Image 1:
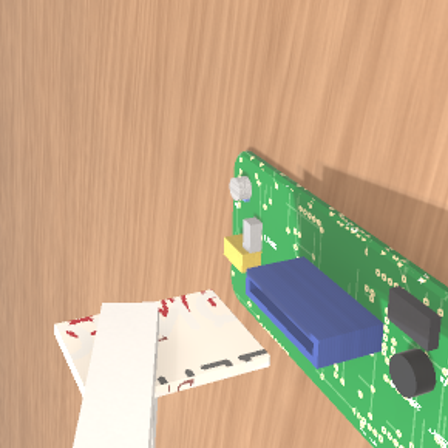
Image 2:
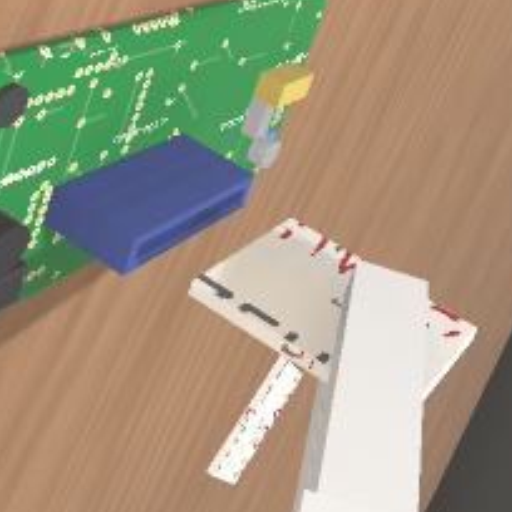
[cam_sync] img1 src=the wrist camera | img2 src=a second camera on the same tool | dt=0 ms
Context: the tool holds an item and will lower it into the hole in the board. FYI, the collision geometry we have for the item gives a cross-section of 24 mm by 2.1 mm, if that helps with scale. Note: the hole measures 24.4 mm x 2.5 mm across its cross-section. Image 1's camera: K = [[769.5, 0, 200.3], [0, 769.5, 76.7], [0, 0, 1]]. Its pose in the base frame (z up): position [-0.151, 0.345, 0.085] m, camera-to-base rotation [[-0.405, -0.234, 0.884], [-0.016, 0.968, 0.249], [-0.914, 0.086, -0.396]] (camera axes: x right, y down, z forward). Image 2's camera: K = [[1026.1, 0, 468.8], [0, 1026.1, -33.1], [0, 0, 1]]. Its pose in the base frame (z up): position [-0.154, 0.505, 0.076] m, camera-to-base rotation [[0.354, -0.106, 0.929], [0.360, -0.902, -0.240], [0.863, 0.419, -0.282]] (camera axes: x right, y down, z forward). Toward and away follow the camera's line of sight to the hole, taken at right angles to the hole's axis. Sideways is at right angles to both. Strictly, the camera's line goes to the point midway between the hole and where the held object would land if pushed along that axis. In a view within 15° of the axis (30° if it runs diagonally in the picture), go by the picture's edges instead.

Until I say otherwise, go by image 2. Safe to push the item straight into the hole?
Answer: Yes. It's lined up and straight, so slide it straight in.
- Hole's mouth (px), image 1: (278, 314)
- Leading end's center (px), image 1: (239, 324)
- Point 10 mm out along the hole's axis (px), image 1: (231, 326)
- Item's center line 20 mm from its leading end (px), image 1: (137, 349)
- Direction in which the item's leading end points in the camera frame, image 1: [0.91, -0.09, 0.40]
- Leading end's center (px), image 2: (242, 252)
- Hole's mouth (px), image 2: (194, 221)
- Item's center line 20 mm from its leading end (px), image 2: (364, 327)
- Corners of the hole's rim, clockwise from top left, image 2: (139, 244), (245, 186), (240, 201), (134, 261)
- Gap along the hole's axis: 9 mm
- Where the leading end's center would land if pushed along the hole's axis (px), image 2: (193, 221)
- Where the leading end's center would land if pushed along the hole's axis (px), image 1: (279, 315)
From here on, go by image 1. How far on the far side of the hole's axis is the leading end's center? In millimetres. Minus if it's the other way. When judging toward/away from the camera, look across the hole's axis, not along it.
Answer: 0
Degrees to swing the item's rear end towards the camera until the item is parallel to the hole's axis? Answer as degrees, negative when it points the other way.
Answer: 0
